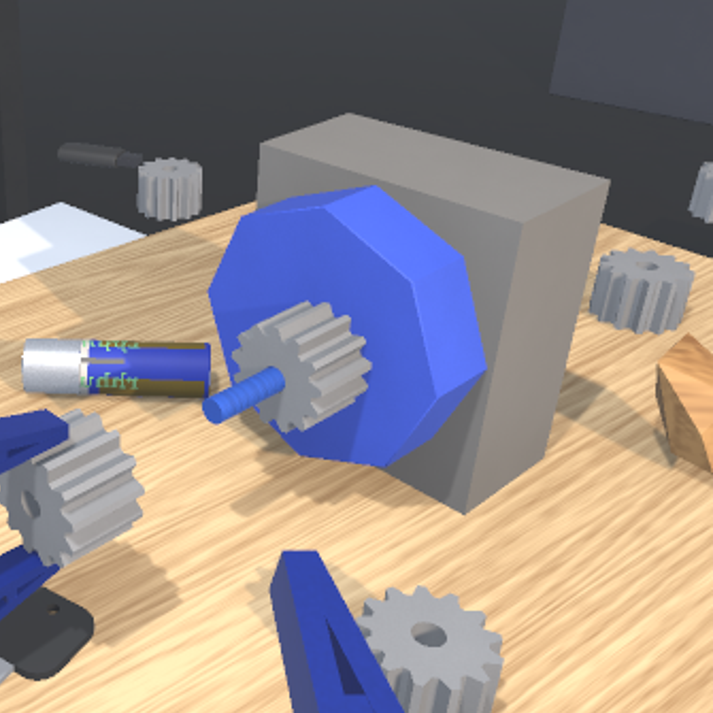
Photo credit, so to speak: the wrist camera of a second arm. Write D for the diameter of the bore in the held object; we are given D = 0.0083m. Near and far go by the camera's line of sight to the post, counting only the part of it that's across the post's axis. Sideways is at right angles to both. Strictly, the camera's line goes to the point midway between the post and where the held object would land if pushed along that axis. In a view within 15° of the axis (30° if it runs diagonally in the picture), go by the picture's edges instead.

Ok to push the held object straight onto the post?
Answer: Yes. It's lined up and straight, so slide it straight on.
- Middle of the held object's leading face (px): (100, 469)
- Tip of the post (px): (212, 411)
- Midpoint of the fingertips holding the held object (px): (60, 485)
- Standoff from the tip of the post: 41.4 mm
